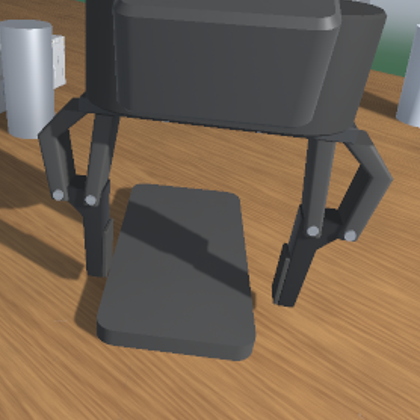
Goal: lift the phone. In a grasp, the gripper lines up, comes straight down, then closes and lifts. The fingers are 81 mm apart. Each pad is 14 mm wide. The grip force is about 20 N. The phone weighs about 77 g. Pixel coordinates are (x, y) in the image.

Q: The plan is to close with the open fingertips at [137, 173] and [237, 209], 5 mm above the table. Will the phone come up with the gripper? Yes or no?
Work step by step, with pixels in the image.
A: Way in: a finger hits the phone at [234, 209].
Answer: No
